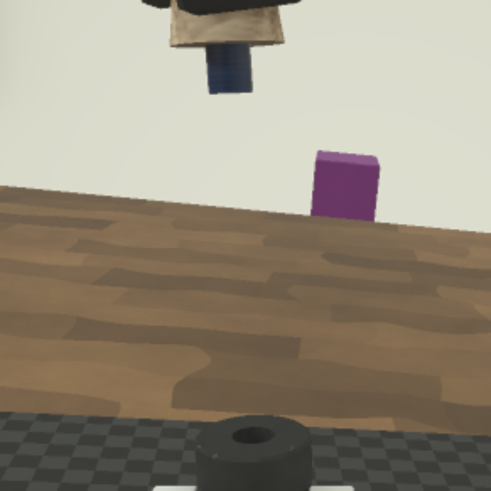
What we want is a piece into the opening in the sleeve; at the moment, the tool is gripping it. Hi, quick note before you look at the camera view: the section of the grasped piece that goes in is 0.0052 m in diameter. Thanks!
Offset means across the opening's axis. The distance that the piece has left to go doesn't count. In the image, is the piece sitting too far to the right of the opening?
No
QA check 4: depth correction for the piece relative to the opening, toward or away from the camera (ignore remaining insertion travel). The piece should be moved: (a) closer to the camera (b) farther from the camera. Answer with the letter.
b
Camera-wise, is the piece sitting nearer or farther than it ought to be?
nearer
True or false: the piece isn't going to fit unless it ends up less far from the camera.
False
